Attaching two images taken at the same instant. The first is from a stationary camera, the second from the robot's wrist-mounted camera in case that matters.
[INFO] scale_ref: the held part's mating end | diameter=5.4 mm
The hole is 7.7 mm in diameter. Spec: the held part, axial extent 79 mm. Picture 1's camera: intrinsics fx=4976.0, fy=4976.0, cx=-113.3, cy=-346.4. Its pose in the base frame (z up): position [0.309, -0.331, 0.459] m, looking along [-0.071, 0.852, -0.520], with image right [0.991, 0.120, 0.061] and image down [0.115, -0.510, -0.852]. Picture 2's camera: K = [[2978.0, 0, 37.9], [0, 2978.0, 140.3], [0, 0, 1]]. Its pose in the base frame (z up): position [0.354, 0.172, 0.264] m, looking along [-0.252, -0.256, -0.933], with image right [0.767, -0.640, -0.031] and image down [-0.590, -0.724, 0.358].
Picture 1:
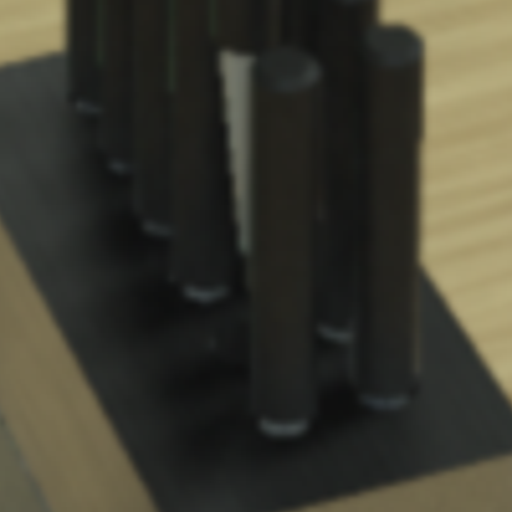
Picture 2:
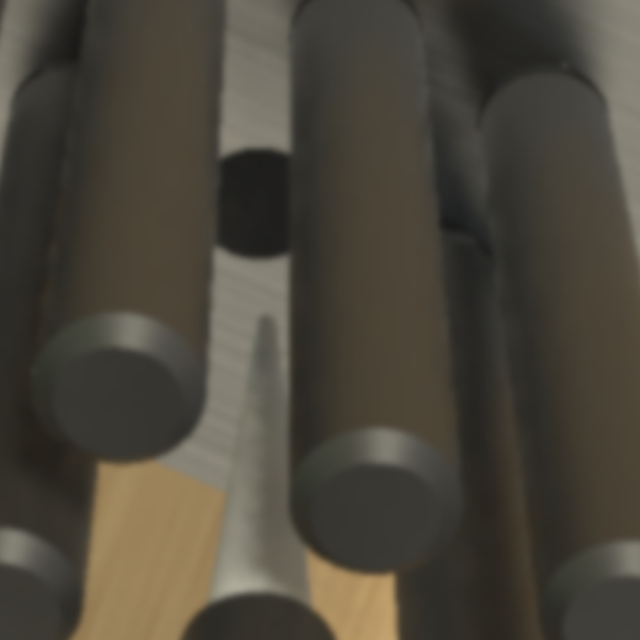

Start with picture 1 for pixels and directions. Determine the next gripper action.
It's lined up and straight, so push it straight in.
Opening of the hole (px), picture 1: (243, 342)
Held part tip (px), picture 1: (247, 251)
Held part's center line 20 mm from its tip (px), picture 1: (246, 111)
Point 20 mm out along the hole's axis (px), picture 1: (243, 206)
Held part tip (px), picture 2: (267, 322)
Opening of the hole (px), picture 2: (259, 204)
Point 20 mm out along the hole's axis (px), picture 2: (254, 379)
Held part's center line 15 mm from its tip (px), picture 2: (263, 471)
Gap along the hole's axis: 13.9 mm
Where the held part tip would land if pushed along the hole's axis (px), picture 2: (269, 205)
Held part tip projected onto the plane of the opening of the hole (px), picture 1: (247, 345)
